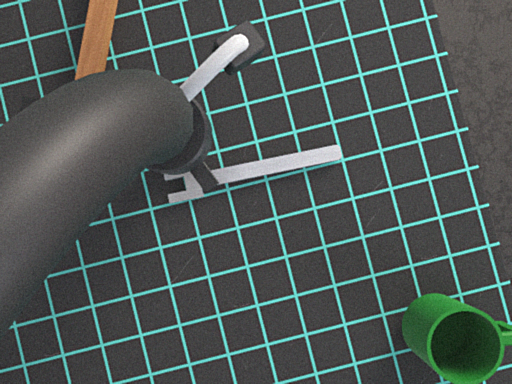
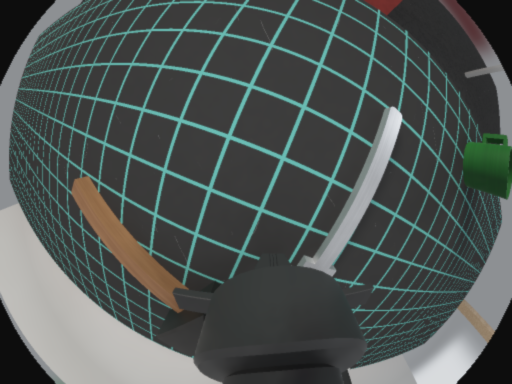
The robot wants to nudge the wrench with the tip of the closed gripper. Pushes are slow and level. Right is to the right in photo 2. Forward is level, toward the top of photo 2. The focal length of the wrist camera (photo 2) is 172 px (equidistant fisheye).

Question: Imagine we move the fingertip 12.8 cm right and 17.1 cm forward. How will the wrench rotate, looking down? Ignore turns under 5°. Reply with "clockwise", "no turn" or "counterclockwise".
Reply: no turn
